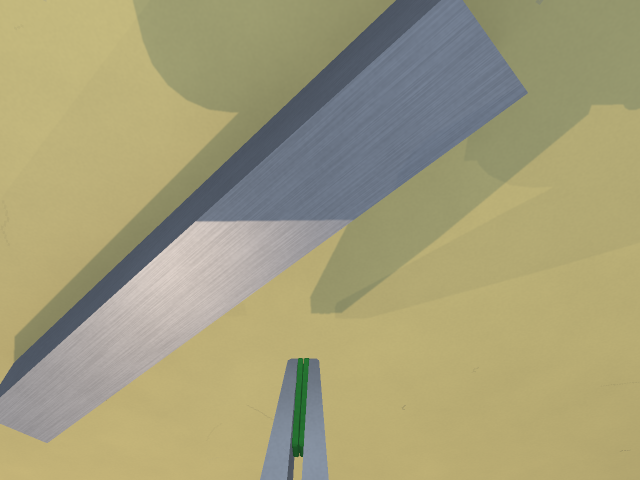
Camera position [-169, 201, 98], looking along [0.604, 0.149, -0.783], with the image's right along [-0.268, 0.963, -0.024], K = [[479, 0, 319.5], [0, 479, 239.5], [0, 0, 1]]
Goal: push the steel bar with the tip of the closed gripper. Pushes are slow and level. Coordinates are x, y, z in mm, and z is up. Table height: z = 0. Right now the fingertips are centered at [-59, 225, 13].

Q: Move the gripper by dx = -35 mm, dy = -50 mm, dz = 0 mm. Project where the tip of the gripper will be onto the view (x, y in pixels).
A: [126, 229]

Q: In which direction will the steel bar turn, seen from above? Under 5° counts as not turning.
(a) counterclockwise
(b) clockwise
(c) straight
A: a
